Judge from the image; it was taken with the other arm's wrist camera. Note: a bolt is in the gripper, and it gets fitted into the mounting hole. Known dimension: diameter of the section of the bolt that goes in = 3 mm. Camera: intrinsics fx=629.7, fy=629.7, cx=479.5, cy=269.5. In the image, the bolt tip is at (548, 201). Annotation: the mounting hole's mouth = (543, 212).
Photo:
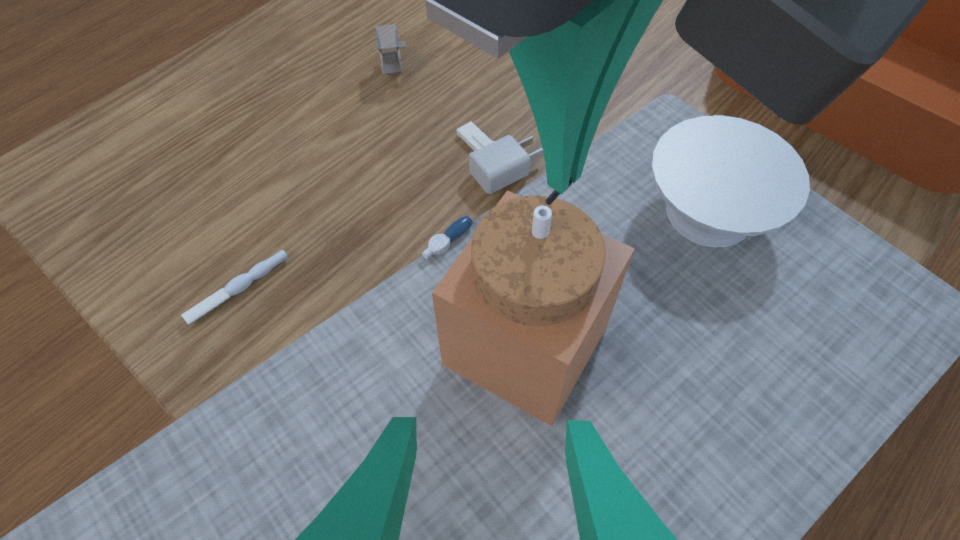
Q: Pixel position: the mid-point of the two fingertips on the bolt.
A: (563, 182)
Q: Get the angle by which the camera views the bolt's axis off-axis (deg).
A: 31.0°
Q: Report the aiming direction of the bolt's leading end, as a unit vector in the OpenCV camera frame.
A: [-0.24, 0.29, 0.93]
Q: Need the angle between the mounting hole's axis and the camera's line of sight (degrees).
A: 37.8°
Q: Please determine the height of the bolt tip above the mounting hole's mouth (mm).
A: 3.6 mm
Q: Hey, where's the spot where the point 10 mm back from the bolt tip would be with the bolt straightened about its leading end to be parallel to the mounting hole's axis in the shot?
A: (550, 186)
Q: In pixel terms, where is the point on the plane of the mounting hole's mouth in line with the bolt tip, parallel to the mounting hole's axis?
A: (547, 207)
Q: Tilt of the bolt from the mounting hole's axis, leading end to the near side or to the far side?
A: far side
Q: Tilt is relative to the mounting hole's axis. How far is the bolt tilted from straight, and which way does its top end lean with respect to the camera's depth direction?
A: 12.4 degrees, top end toward the camera
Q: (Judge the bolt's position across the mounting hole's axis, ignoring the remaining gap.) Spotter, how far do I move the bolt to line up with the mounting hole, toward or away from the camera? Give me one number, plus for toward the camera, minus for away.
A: +3.2 mm
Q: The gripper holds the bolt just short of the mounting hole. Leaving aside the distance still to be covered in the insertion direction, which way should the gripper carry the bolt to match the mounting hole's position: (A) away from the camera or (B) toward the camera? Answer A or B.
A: B
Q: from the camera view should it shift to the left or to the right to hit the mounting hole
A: to the left
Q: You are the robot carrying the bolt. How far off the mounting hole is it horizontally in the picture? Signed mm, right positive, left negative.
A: +1.7 mm
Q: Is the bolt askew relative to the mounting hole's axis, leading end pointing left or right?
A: left
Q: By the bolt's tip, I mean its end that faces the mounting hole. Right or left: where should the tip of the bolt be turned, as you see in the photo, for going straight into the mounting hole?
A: right
